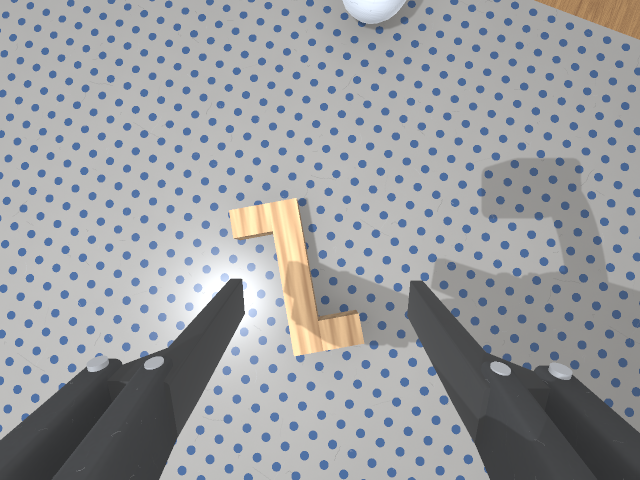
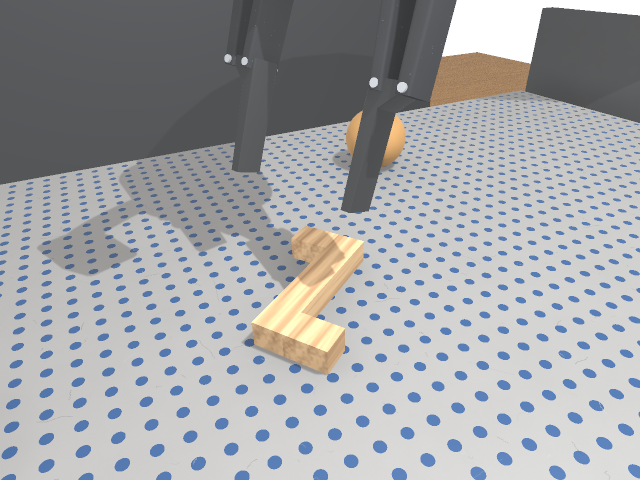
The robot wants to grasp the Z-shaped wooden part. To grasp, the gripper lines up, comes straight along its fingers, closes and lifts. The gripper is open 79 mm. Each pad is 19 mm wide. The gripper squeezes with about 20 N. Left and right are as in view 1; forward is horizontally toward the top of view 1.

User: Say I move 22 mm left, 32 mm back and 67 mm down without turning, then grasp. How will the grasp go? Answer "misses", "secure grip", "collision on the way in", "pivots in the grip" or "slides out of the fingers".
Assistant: collision on the way in

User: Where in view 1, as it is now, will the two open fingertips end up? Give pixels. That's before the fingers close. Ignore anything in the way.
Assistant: (239, 331) and (351, 332)
